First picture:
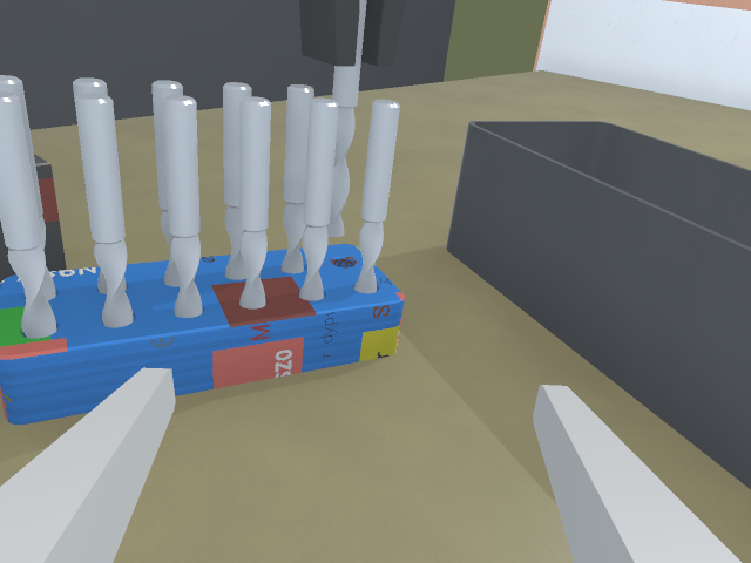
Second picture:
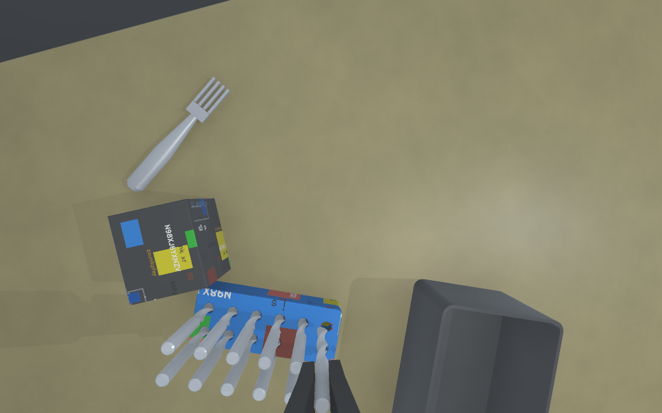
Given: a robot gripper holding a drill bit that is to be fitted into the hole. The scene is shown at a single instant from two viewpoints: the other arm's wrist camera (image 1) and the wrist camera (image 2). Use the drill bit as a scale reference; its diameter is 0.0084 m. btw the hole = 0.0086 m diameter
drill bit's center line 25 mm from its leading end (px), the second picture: (322, 345)
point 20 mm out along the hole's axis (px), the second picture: (326, 338)
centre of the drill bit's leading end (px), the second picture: (322, 329)
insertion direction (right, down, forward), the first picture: [-0.11, 0.88, 0.46]
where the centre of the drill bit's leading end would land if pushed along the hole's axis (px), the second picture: (322, 323)
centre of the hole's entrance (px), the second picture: (326, 327)

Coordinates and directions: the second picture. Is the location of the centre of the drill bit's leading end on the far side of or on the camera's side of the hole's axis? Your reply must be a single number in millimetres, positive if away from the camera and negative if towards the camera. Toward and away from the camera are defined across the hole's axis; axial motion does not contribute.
-2.8

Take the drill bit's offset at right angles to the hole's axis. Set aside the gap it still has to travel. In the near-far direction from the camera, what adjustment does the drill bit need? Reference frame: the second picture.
Move it farther from the camera.
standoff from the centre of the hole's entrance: 10.6 mm
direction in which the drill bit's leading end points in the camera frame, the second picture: [-0.04, -0.02, 1.00]
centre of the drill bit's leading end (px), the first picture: (333, 234)
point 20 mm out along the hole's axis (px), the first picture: (347, 212)
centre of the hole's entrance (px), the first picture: (343, 261)
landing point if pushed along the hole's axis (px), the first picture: (331, 260)
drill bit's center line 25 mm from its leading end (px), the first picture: (339, 169)
